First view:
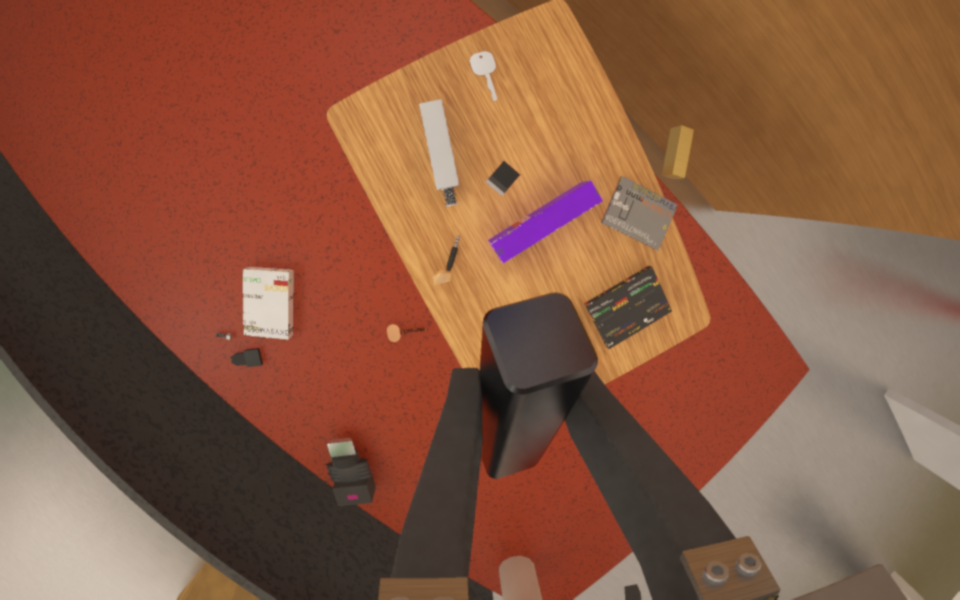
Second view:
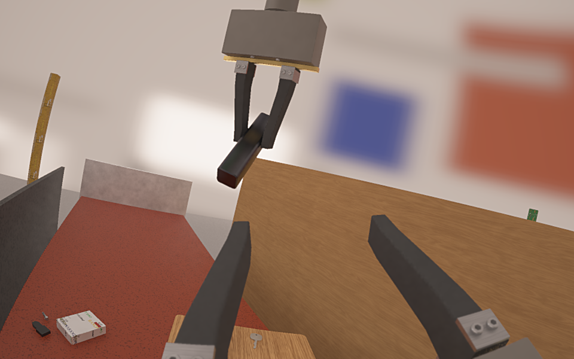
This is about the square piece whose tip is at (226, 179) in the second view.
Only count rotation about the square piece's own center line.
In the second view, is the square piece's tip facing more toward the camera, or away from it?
Toward
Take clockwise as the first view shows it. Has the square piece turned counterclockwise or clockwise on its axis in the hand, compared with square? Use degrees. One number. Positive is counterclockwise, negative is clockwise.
15
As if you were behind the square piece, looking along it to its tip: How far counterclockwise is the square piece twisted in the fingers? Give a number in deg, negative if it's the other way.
15
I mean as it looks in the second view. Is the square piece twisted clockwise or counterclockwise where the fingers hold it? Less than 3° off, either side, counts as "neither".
Clockwise
